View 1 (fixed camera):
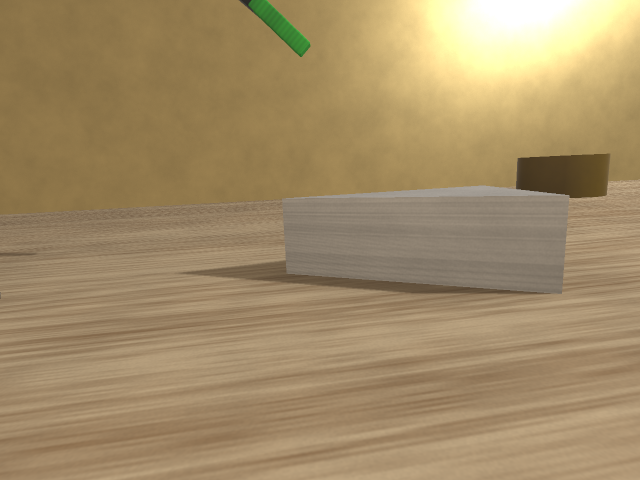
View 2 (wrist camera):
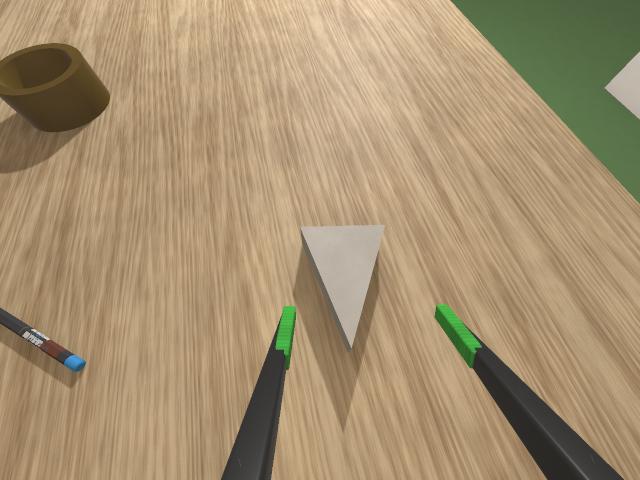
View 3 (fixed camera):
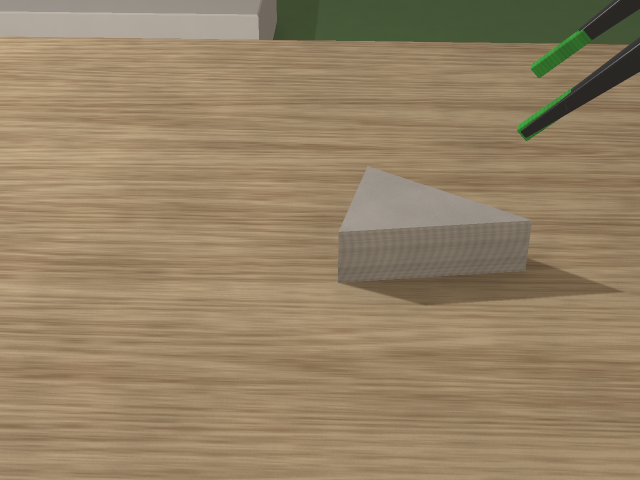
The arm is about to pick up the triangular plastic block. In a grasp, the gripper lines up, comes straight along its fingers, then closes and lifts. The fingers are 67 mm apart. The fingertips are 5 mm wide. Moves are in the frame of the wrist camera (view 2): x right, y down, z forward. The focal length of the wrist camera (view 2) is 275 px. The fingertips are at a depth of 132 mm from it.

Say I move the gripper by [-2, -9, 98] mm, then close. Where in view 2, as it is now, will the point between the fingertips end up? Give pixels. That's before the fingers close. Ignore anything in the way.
[344, 270]

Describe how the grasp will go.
It's held firmly, and lifts cleanly.

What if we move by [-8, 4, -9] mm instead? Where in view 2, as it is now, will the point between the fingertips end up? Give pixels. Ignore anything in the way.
[351, 327]

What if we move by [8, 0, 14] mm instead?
[376, 304]

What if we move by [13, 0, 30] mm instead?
[378, 298]

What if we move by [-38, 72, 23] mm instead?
[290, 429]

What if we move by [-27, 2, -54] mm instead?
[303, 367]

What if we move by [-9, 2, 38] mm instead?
[340, 298]

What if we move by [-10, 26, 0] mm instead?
[343, 364]
